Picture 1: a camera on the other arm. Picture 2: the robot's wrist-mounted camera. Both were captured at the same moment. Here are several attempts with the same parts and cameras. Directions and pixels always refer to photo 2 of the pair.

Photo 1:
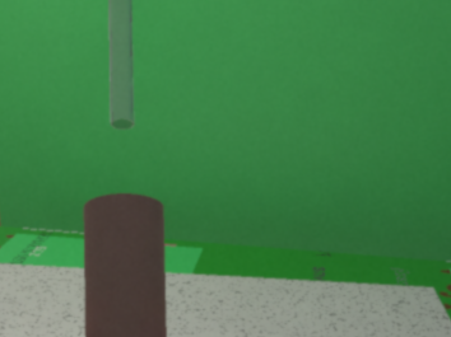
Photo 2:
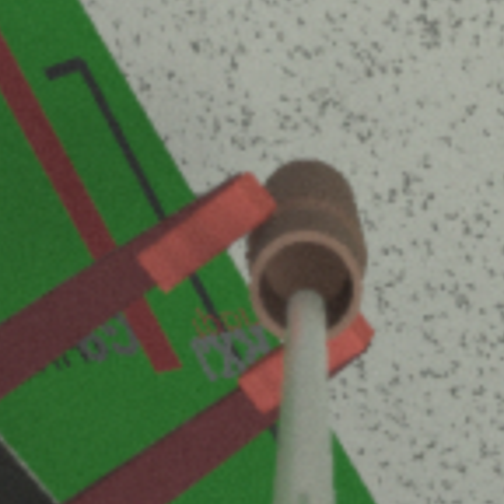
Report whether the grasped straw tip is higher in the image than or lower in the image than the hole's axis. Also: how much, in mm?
0 mm
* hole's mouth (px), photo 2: (306, 288)

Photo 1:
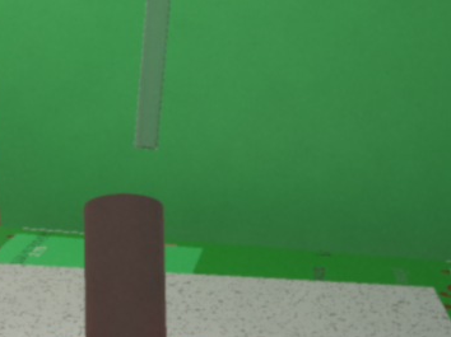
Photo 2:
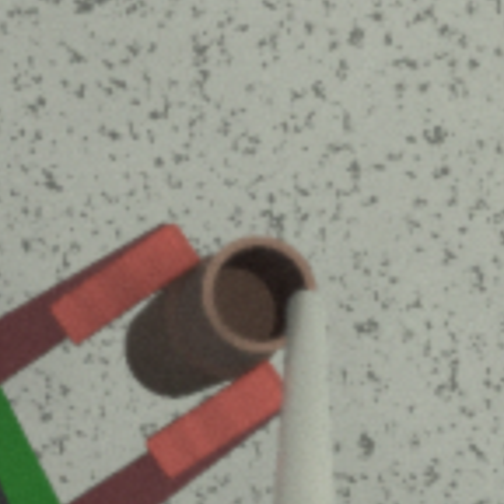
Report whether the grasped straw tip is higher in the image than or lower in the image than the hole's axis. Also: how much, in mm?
3 mm lower
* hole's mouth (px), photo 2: (260, 294)

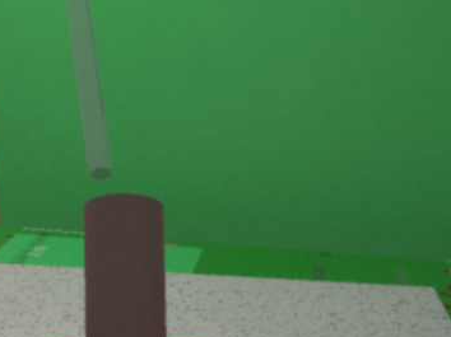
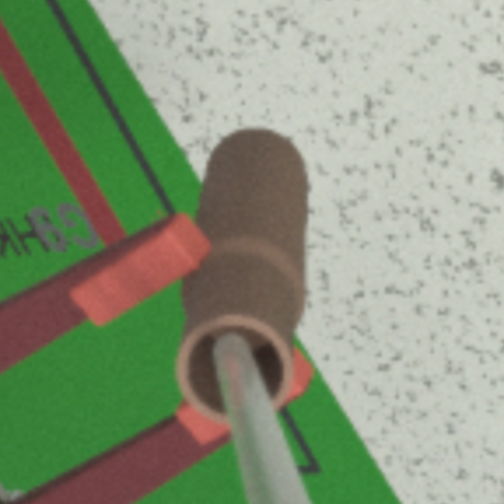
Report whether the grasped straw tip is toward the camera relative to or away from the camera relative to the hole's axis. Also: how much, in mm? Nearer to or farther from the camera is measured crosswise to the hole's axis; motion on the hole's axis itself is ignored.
6 mm toward
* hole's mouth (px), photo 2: (235, 371)

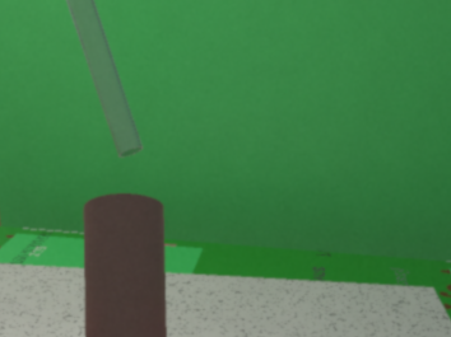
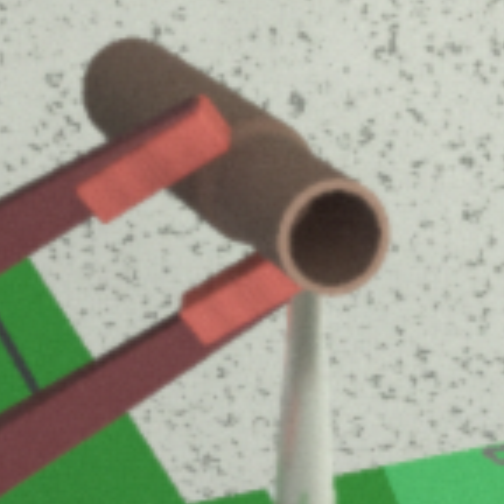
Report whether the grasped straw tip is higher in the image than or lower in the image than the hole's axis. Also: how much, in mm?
7 mm lower
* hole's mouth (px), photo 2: (335, 238)

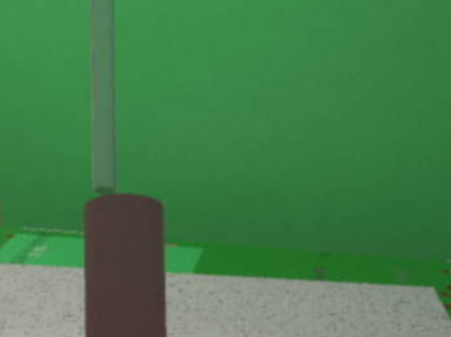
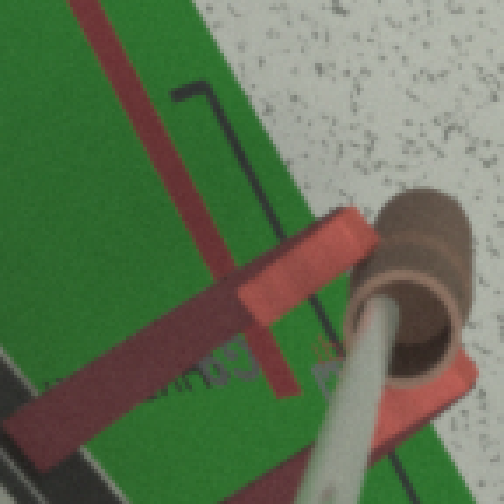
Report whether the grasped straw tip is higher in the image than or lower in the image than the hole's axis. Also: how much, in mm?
3 mm higher
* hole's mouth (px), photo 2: (403, 329)

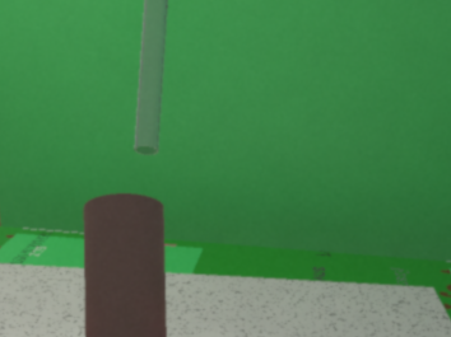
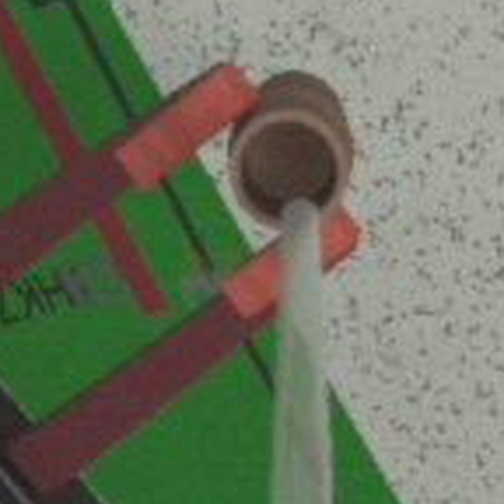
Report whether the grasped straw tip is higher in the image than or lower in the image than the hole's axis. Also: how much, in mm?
5 mm lower
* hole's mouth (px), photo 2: (288, 171)
